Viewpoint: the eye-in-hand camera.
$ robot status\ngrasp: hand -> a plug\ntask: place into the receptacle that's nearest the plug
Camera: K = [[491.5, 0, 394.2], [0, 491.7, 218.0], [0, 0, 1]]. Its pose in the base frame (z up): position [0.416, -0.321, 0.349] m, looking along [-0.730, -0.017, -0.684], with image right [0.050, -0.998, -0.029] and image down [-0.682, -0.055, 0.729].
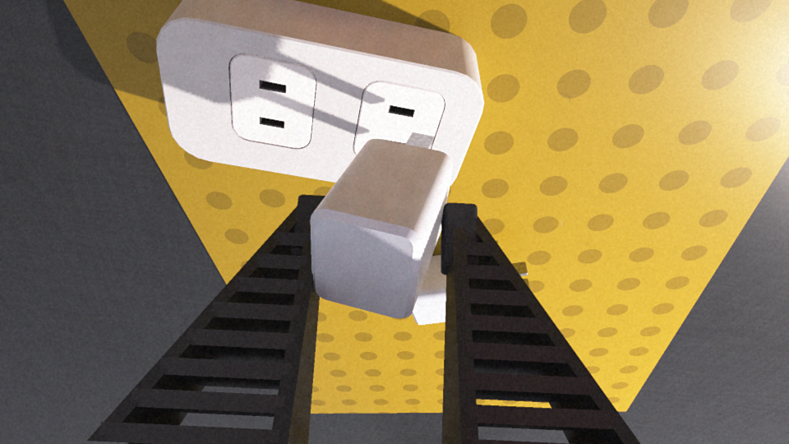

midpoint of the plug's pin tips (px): [420, 155]
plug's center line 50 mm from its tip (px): [367, 259]
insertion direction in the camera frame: [0.03, -0.73, 0.68]

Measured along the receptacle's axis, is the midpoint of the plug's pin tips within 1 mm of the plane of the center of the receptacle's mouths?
no
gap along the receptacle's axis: 9.6 mm
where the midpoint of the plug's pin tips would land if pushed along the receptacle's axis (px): [420, 135]
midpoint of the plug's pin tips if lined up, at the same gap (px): [396, 148]
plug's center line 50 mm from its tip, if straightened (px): [422, 298]

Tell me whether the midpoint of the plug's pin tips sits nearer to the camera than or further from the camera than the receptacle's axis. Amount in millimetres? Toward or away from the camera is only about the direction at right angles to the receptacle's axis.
further, 2.5 mm

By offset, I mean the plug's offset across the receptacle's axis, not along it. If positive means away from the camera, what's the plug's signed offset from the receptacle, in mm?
+2.5 mm

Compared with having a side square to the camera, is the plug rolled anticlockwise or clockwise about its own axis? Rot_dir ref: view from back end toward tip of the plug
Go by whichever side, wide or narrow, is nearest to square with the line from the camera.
anticlockwise

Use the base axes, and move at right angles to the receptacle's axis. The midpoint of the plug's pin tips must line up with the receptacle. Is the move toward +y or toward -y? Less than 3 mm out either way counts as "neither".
+y

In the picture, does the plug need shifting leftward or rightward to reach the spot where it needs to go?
It needs shifting leftward.

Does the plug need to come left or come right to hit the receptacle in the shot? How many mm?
Left, 7.2 mm

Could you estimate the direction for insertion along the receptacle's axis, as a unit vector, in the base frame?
[0.00, 0.00, -1.00]

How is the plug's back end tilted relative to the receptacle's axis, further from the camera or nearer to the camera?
nearer

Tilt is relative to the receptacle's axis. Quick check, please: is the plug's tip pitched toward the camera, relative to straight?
No

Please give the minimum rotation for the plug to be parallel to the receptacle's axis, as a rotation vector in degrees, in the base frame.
[15, -11, 0]

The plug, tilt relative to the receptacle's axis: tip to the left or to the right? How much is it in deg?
right, 14.0 degrees

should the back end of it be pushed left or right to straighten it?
right

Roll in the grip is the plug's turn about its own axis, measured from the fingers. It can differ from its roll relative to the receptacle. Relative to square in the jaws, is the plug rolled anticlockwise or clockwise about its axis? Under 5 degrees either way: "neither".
neither

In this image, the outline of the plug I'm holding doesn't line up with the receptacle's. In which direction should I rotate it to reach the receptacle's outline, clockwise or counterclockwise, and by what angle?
Clockwise, 8.9°.

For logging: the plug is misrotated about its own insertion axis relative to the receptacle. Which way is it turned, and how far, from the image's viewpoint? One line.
counterclockwise 8.9 degrees

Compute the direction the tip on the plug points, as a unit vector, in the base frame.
[-0.19, -0.25, -0.95]
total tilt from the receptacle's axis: 18.7 degrees
